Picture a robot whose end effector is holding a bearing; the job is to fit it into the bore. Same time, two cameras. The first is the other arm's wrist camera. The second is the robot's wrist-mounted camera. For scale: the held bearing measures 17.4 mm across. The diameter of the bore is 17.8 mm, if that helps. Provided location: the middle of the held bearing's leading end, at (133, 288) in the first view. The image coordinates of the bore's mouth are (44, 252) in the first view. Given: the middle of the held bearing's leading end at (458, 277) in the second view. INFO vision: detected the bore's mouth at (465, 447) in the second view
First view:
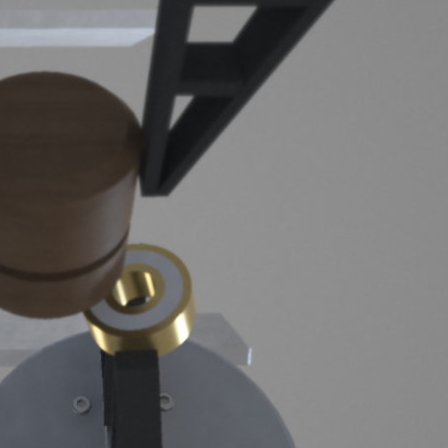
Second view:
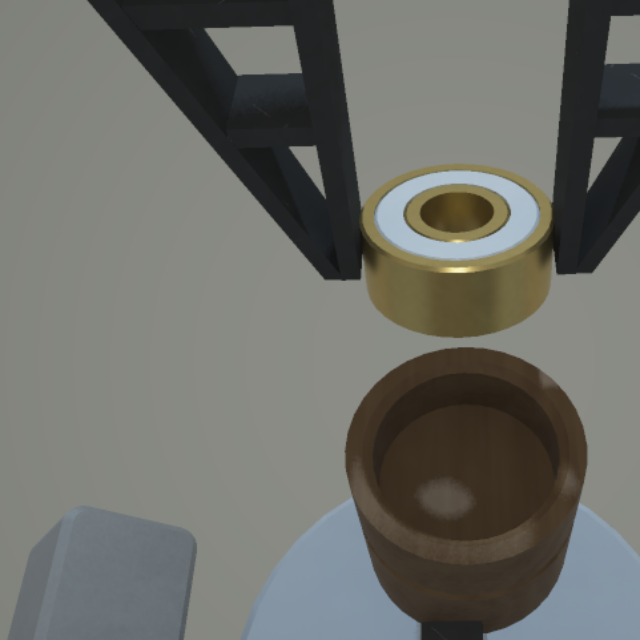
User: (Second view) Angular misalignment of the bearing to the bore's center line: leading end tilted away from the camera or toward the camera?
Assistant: toward

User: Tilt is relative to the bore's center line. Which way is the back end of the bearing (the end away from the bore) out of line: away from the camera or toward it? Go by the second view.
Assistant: Away from the camera

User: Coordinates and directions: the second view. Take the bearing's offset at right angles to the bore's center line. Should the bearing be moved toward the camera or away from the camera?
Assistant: toward the camera

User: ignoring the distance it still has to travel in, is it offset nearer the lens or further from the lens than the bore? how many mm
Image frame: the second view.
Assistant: further from the lens, 13.6 mm
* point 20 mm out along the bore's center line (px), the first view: (44, 327)
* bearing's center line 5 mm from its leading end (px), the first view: (138, 306)
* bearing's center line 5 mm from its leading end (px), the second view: (457, 233)
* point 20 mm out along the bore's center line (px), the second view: (463, 325)
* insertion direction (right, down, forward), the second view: [0.02, 0.54, 0.84]
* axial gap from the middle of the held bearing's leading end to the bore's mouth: 8.5 mm
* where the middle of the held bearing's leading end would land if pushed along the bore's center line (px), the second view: (459, 329)
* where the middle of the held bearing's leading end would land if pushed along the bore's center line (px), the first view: (140, 253)
